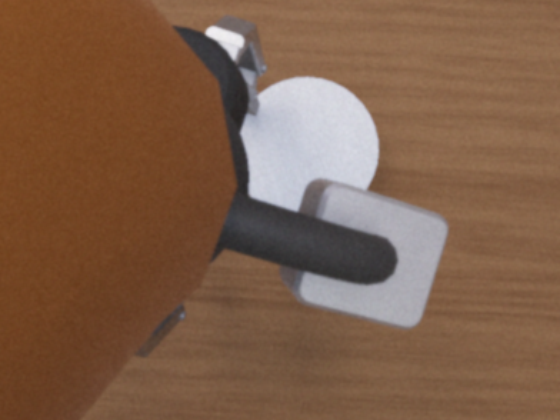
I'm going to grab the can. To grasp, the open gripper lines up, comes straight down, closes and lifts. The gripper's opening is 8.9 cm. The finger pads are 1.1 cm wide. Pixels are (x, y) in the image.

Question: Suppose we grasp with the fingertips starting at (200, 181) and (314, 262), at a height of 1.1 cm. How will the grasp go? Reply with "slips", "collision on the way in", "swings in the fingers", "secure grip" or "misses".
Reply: misses
